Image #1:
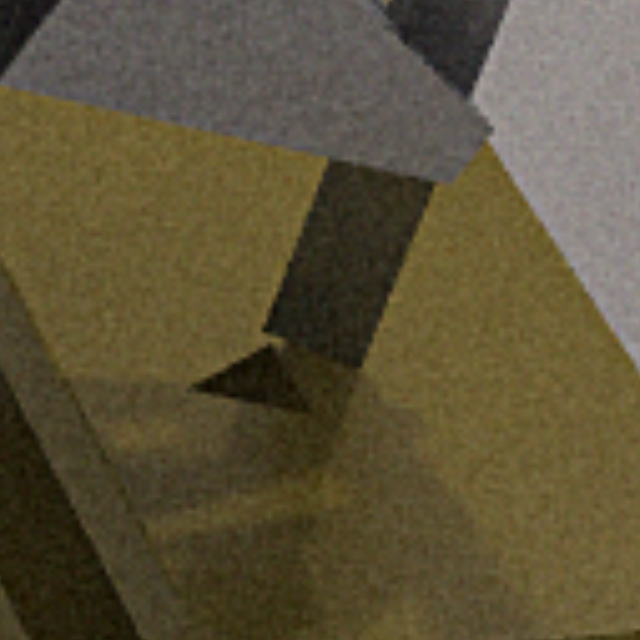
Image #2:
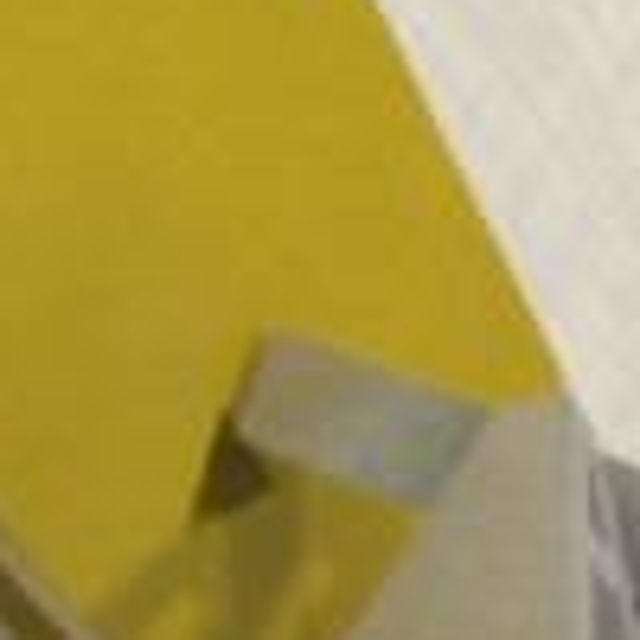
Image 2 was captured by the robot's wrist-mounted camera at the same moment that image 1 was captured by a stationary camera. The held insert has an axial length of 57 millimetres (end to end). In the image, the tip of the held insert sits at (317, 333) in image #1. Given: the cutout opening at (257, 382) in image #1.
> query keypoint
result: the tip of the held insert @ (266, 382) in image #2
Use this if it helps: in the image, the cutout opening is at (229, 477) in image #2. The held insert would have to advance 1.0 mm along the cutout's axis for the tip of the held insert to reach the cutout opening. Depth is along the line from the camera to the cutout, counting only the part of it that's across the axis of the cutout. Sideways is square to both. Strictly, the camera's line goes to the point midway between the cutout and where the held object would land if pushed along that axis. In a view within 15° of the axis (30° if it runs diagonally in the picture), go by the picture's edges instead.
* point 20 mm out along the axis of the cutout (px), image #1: (293, 154)
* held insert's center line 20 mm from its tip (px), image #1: (394, 138)
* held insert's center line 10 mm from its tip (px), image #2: (389, 432)
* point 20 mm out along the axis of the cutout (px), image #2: (449, 578)
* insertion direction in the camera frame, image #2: [-0.81, -0.20, 0.56]
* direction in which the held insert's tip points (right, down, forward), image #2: [-0.89, -0.27, 0.37]
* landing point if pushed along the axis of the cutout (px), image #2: (256, 378)
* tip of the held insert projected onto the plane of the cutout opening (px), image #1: (315, 345)
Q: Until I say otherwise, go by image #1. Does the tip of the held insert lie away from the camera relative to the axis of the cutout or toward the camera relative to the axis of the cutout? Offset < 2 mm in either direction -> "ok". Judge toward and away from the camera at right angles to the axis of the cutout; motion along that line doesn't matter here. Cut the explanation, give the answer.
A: away
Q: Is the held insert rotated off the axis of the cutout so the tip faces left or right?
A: left
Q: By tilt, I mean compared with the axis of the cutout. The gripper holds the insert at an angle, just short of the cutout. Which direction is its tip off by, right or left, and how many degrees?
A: Left, 9 degrees
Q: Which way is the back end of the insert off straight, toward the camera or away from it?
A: Toward the camera, by 8°.
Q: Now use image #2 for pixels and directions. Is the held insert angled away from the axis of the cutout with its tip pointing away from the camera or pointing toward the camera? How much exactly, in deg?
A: 12° toward
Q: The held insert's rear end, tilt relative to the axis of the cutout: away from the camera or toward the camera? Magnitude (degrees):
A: 12° away
